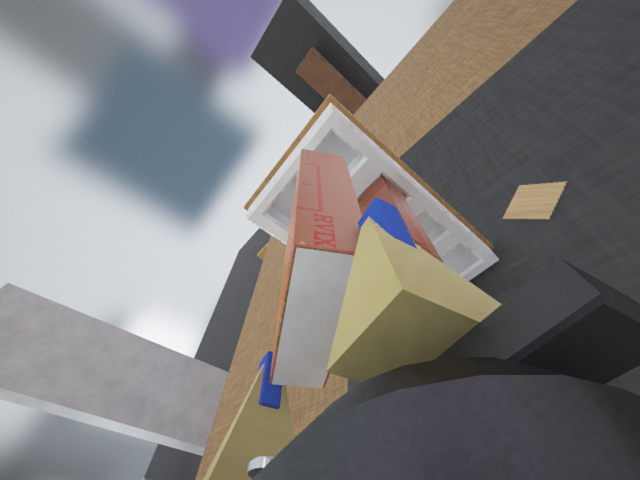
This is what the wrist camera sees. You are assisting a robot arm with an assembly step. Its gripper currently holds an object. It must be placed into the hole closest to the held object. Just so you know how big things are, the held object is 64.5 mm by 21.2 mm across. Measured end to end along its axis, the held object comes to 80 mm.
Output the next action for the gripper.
Twist the object 29° clockwise, as seen from its back end. Then slide it straight in.
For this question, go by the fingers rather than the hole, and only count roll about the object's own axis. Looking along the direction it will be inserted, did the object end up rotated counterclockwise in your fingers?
Yes
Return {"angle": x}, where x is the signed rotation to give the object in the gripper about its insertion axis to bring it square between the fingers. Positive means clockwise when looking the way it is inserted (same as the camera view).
{"angle": 17}
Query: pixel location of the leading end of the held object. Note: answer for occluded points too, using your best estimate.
(311, 210)
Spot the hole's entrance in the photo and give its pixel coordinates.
(312, 188)
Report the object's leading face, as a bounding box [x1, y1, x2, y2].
[285, 148, 343, 259]
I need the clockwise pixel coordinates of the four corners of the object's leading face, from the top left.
(302, 148), (343, 156), (319, 259), (285, 254)
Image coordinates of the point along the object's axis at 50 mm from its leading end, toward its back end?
(311, 269)
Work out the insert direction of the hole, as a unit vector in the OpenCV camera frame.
[-0.02, -0.55, 0.83]
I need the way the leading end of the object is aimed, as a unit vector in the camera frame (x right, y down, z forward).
[-0.03, -0.56, 0.83]
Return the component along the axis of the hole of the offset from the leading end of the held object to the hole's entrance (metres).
0.029 m
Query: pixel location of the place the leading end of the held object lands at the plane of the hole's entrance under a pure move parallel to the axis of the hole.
(311, 188)
